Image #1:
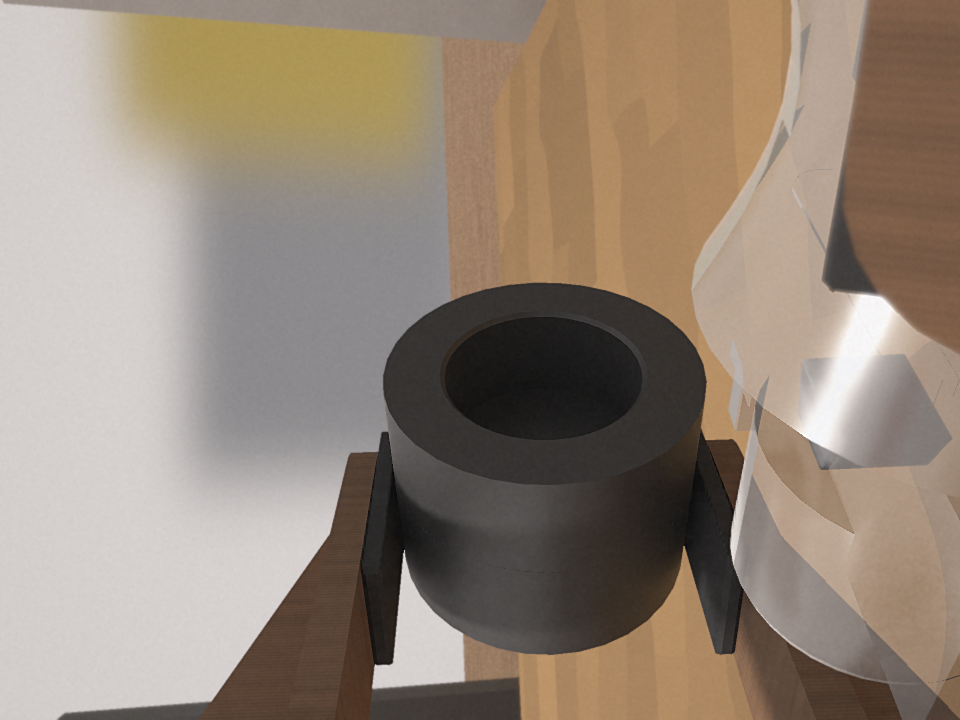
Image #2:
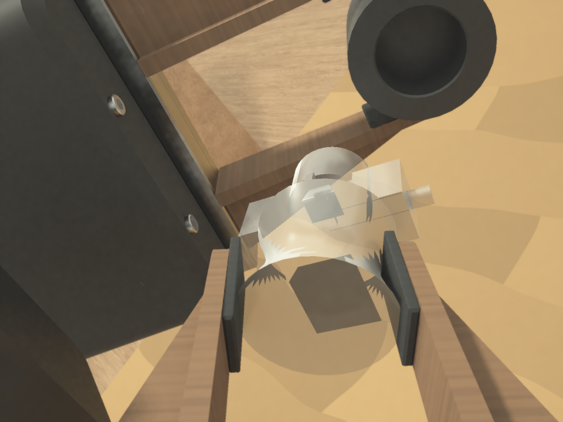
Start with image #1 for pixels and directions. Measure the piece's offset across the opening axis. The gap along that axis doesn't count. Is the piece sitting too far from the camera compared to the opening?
No

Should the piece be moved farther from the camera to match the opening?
Yes

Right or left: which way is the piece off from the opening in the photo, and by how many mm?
Right, 28 mm

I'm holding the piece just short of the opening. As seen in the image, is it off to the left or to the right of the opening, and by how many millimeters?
To the right, 28 mm

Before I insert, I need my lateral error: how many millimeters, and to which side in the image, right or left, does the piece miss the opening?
28 mm, right

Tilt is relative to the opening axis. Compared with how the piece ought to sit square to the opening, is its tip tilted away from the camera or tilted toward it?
Away from the camera

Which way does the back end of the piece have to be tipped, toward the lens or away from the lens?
Away from the lens
